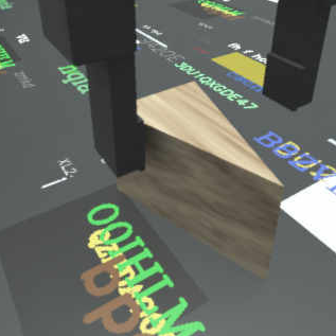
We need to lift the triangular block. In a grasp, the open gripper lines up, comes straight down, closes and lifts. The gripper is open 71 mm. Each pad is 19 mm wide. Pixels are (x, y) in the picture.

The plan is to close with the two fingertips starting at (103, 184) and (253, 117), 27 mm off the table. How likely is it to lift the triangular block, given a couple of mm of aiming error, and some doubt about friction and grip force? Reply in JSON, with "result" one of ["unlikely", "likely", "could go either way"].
{"result": "likely"}
